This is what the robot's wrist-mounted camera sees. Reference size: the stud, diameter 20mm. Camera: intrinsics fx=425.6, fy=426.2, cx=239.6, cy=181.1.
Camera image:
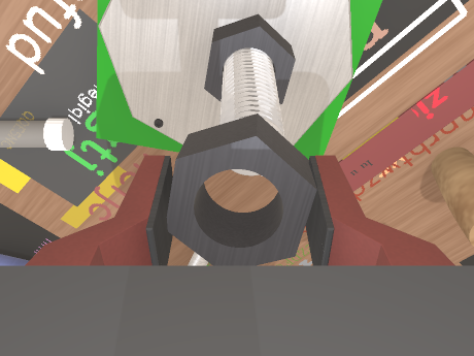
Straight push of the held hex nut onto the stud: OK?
No. Swing the held hex nut's tail end 3° right and 11° farther from the camera, pivoting on its leading end. Shift the held hex nut 3 mm right and 3 mm closer to the camera. Then guide it straight on.
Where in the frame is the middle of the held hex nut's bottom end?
(242, 178)
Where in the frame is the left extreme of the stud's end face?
(219, 149)
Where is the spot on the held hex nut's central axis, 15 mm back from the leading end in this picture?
(238, 206)
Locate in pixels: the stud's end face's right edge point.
(284, 148)
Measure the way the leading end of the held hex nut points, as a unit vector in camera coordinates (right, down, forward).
[0.05, -0.43, 0.90]
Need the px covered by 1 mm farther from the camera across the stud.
3.0
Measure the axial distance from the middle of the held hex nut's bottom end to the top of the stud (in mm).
10 mm
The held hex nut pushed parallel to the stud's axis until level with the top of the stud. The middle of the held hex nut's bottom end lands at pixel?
(241, 158)
